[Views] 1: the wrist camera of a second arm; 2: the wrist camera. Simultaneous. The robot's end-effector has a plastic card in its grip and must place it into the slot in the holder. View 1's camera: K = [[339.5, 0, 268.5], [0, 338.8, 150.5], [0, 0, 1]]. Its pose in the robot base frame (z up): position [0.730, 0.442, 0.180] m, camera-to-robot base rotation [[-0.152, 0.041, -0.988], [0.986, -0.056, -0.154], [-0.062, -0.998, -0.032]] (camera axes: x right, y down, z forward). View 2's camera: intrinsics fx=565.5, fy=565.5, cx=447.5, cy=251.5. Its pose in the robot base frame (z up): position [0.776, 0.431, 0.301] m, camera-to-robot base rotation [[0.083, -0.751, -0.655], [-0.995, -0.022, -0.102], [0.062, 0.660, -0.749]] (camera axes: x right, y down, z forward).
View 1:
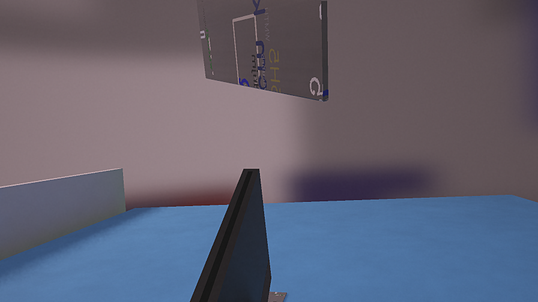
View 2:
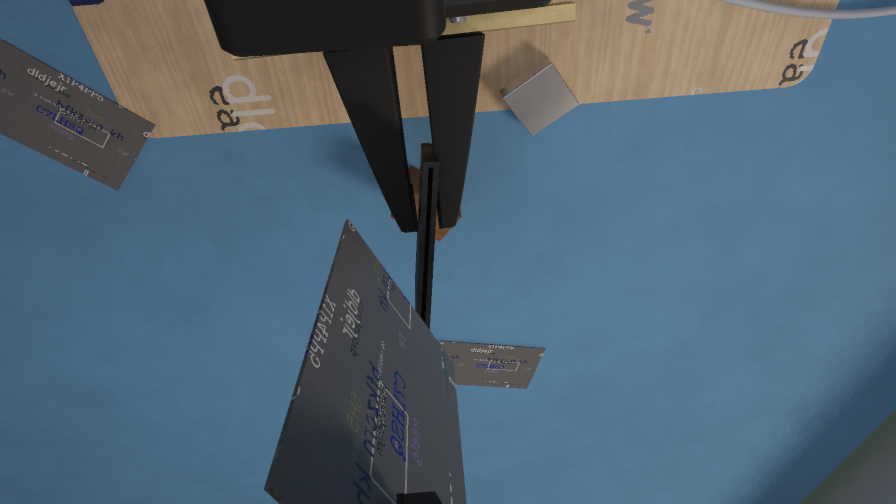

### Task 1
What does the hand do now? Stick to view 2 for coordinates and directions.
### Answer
Tilt the plastic card's rear end 7° towards the camera, pivoting on its tip. Twist it 35° clockwise, as seen from its rear end. Move the plastic card 7 mm right and 3 mm towards the camera. Then guide it straight in.

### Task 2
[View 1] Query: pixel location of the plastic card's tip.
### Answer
[246, 86]

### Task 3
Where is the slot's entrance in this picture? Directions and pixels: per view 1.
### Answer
[230, 226]

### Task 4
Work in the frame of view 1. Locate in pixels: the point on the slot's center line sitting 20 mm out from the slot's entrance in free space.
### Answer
[217, 150]

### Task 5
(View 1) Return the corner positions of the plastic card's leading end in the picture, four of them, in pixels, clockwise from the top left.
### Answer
[207, 78], [210, 78], [322, 100], [316, 100]

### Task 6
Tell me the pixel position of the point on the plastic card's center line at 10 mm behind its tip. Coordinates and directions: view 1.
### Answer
[242, 34]

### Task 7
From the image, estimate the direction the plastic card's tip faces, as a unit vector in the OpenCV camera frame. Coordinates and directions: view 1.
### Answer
[0.06, 0.95, 0.30]

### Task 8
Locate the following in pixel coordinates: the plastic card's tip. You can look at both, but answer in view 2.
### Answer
[403, 296]

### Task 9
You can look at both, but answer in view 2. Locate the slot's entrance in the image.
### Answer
[426, 249]

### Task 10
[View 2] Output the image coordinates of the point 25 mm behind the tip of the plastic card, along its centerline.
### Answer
[400, 349]

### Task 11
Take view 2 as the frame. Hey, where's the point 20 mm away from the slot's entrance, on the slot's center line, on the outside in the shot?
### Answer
[428, 270]

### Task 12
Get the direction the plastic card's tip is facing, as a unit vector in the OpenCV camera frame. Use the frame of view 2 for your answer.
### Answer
[-0.05, -0.43, 0.90]

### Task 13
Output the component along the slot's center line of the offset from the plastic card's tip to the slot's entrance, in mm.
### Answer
33

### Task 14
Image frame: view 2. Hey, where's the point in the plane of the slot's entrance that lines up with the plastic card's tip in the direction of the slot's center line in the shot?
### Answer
[404, 258]

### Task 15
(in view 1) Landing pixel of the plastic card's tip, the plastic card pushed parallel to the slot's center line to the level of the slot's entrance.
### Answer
[261, 218]
